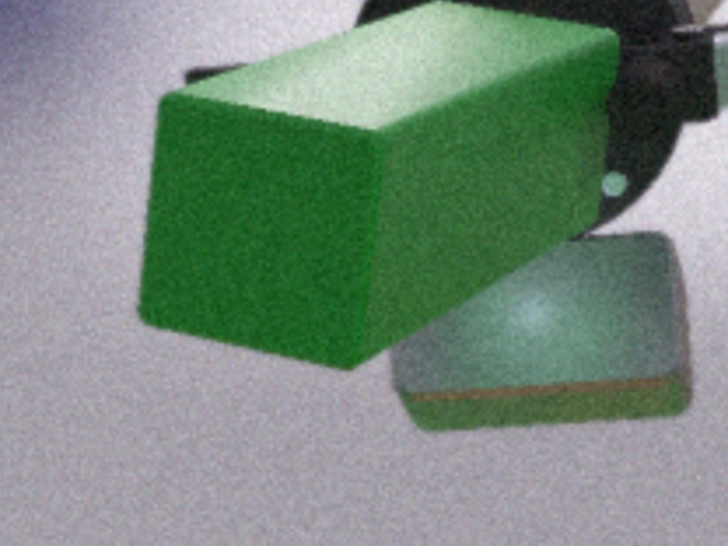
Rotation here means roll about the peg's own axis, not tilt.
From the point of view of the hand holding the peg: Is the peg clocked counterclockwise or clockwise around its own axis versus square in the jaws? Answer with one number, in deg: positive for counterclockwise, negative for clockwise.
+13
